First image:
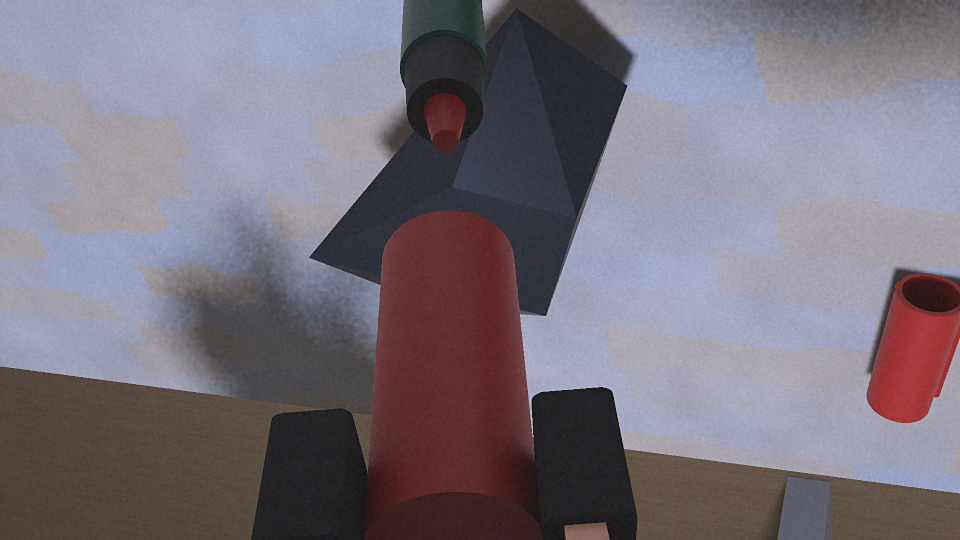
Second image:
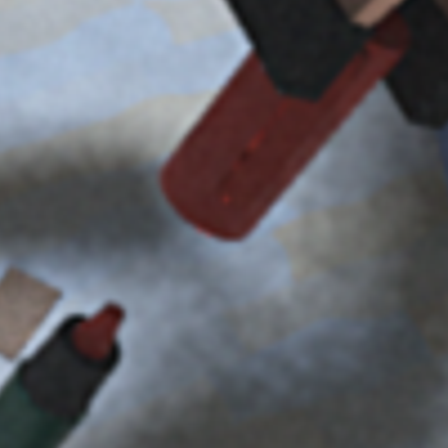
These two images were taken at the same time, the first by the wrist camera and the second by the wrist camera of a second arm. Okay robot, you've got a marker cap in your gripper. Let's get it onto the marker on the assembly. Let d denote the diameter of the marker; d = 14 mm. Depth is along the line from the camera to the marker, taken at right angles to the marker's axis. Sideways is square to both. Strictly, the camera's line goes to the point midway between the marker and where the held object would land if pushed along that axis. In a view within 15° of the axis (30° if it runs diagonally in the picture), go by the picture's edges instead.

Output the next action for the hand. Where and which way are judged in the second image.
It's lined up and straight, so slide it straight on.
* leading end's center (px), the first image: [448, 261]
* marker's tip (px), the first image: [445, 141]
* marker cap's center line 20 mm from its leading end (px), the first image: [450, 372]
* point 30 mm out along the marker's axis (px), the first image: [448, 266]
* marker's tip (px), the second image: [115, 310]
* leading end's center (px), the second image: [205, 200]
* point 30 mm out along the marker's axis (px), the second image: [209, 194]
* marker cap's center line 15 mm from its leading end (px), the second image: [256, 136]
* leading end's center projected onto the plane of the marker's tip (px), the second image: [116, 311]
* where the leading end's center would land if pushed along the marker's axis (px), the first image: [445, 142]
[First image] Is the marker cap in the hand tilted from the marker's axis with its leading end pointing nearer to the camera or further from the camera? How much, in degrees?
0°
